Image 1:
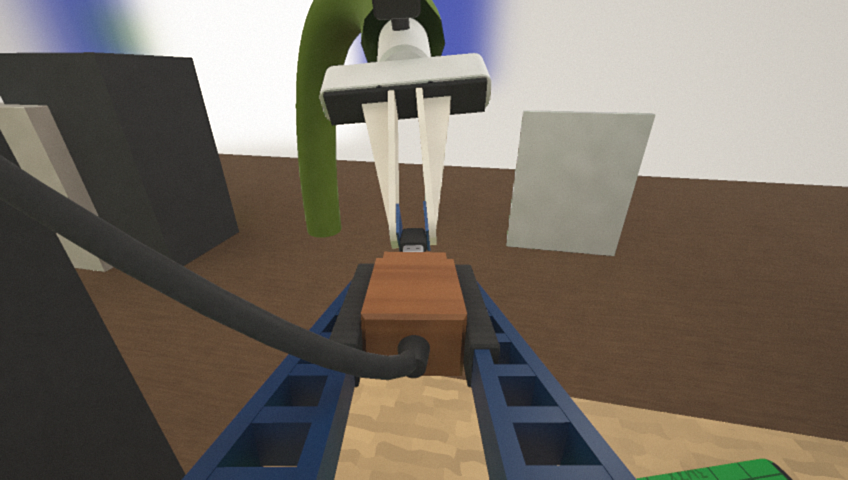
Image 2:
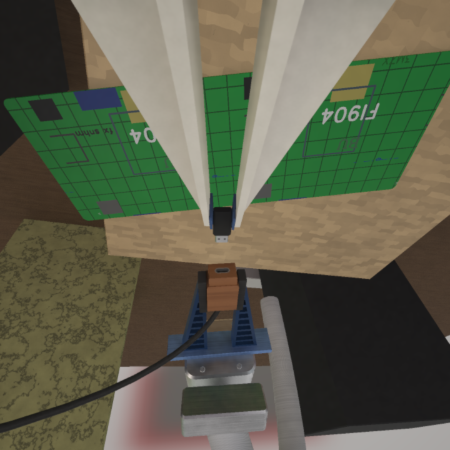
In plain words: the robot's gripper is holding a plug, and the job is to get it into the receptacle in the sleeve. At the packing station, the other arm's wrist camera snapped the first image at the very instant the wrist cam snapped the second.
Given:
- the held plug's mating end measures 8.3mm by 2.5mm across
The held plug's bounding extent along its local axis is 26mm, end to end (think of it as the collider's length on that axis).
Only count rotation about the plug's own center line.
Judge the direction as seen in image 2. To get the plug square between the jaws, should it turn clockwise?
yes
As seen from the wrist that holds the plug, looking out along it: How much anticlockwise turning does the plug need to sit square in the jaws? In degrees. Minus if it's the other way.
-4
